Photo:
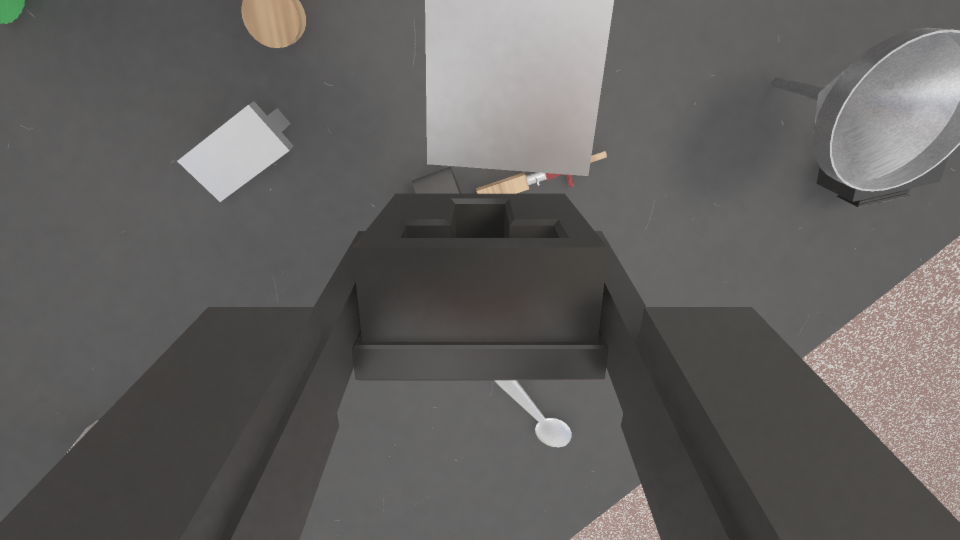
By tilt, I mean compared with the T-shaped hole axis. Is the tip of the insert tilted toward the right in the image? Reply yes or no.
no

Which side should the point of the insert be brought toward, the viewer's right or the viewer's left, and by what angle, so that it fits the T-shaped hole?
The viewer's right, 2°

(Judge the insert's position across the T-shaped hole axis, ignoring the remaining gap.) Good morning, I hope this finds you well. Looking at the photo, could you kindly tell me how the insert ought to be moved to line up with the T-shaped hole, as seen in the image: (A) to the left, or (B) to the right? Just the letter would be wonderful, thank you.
A

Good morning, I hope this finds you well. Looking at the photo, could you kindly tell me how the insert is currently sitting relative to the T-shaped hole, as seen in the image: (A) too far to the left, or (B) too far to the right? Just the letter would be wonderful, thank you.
B

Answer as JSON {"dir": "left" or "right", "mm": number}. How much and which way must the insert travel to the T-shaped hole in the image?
{"dir": "left", "mm": 6.1}

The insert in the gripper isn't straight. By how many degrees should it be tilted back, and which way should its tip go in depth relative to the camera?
5°, tip toward the camera
